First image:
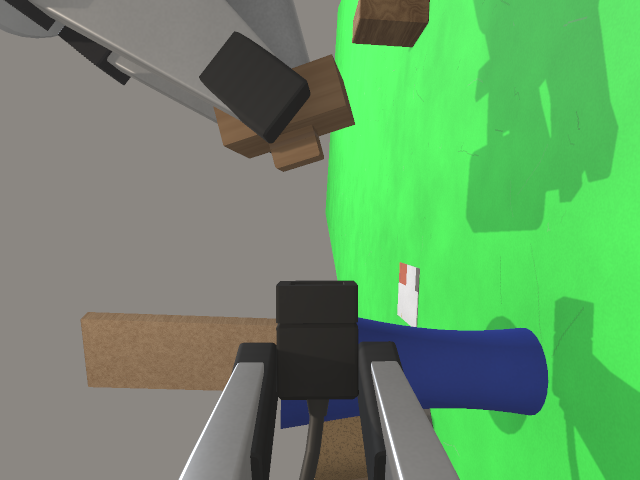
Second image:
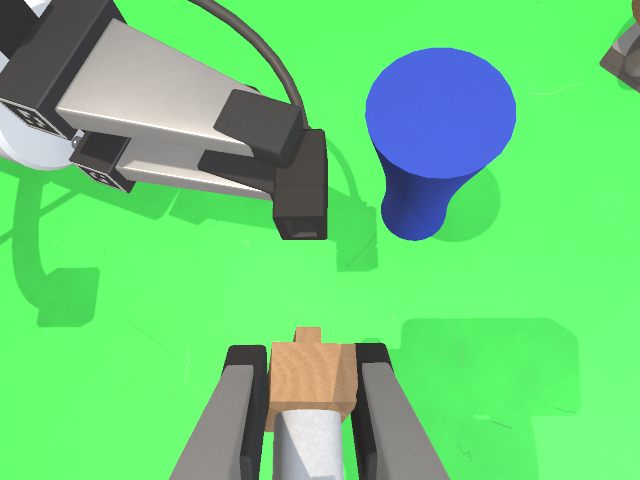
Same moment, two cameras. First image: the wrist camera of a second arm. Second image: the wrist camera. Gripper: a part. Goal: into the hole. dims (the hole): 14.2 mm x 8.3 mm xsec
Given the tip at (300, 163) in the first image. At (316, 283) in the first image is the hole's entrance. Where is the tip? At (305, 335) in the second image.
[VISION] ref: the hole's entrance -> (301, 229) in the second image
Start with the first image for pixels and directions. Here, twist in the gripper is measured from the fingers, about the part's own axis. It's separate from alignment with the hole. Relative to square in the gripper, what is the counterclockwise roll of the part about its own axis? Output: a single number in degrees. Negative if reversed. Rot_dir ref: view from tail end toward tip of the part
-7
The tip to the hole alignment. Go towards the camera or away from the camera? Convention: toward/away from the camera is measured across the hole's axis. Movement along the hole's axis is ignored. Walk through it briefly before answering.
The first image: tip at (300, 163), hole at (316, 283)
The second image: tip at (305, 335), hole at (301, 229)
Let g be the gap along the axis, d the offset away from the first image's camera, and s the offset to the right in the first image
s ≈ -4.1 mm
In the first image it looks 31.9 mm out along the axis: 1.0 g + 0.09 d = 31.9
In the second image it looks 1.9 mm across the axis (right is positive): 0.99 d + 0.13 s = 1.9
Solving: g = 31.7 mm, d = 2.5 mm
Final answer: Towards
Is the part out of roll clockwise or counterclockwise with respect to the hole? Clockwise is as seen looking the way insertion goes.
Clockwise
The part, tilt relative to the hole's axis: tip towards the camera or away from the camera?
Towards
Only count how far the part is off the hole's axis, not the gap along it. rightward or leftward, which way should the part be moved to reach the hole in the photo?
rightward
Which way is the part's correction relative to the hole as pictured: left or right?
Right
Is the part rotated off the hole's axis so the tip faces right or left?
Right
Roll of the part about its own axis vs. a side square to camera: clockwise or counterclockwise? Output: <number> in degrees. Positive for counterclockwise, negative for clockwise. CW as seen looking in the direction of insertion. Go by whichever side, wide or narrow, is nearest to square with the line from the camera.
-11
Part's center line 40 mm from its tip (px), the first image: (263, 23)
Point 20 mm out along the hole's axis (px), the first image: (316, 207)
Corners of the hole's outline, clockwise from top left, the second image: (284, 220), (313, 220), (317, 236), (290, 236)
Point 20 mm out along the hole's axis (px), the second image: (299, 295)
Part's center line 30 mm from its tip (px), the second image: (306, 458)
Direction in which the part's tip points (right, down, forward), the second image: [-0.02, -0.84, 0.55]
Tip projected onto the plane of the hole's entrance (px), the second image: (308, 224)
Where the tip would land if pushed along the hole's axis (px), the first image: (301, 282)
